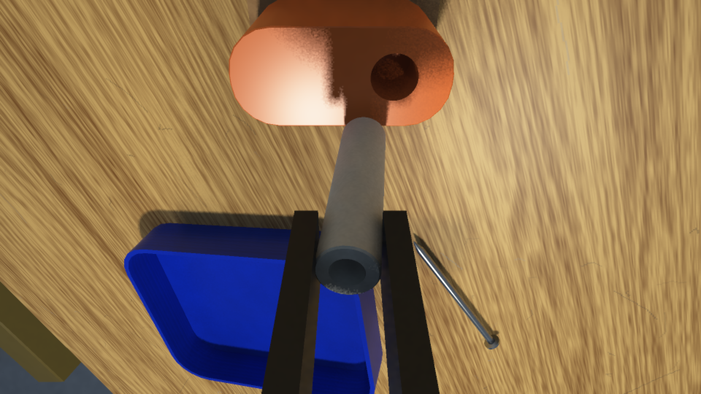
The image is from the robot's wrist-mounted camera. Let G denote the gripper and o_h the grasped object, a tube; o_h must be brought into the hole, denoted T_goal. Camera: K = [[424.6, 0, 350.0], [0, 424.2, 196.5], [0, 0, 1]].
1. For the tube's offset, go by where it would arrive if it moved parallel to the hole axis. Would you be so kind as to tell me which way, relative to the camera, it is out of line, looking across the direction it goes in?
Away from the camera

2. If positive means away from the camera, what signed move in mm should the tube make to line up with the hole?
-13 mm

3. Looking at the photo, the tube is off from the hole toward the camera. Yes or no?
No

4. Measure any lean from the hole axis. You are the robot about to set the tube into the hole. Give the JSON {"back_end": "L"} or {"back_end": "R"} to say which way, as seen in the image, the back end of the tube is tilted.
{"back_end": "L"}

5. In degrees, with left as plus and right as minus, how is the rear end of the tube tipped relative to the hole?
+4.8°

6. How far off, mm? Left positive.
10 mm

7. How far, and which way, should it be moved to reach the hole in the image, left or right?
10 mm right
